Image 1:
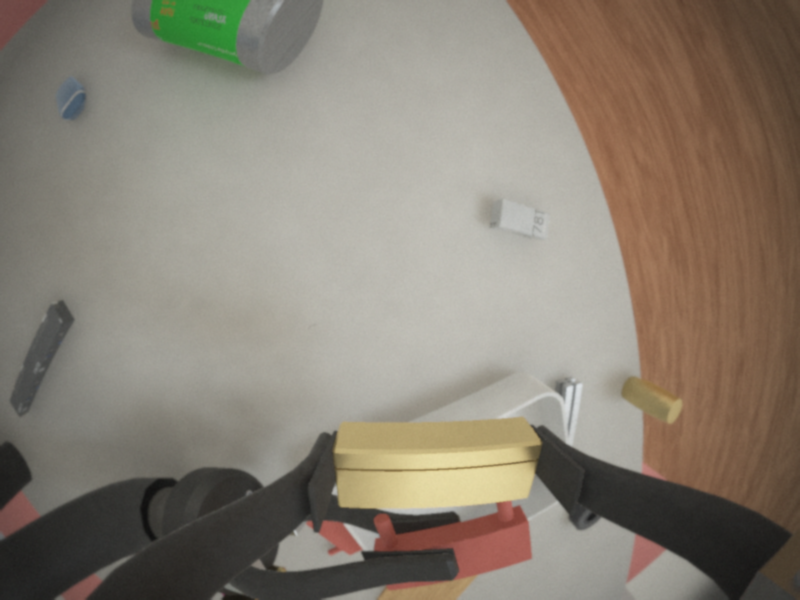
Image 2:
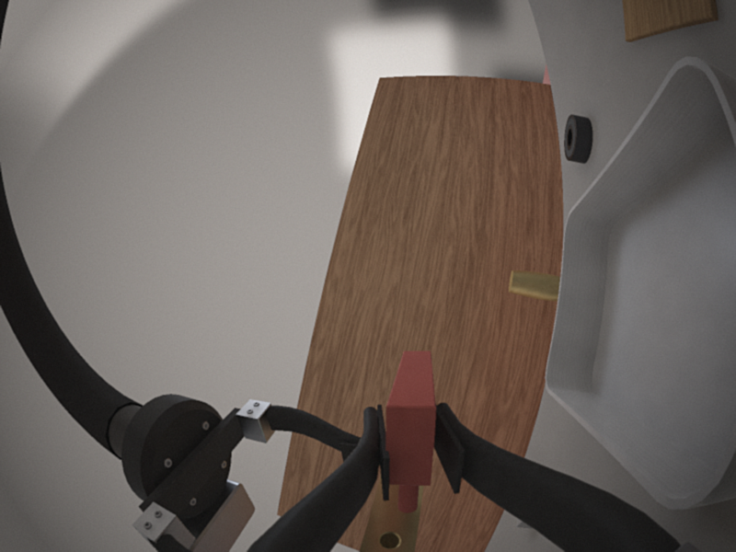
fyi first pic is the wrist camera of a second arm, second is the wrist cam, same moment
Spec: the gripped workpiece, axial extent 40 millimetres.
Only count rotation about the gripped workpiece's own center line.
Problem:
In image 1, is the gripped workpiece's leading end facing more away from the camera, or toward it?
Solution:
Toward
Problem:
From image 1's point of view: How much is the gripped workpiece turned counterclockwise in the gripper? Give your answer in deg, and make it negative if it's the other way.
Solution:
11
